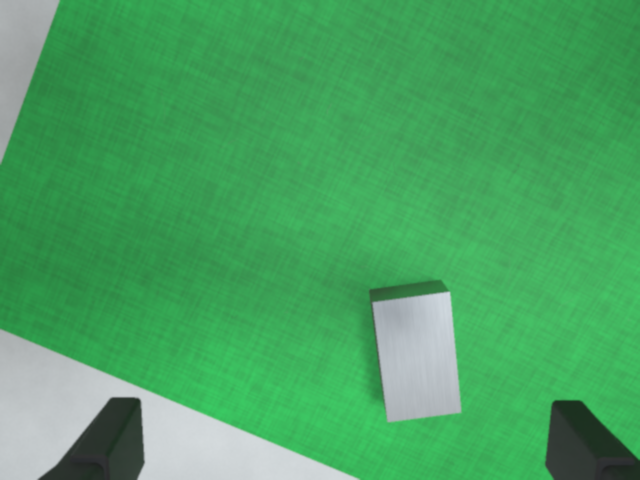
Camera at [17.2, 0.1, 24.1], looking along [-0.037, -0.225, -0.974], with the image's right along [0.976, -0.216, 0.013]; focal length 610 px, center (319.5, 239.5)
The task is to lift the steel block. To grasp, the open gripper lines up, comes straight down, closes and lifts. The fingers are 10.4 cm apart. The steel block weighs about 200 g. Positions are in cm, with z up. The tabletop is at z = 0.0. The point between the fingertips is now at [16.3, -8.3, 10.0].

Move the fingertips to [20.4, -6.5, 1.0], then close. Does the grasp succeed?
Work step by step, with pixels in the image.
Open fingertips: [294, 246] and [559, 249]
Their height above the table: 1.0 cm
Way in: clear.
Between the pads: nothing. They close 0.7 cm to the side of it.
Answer: No.
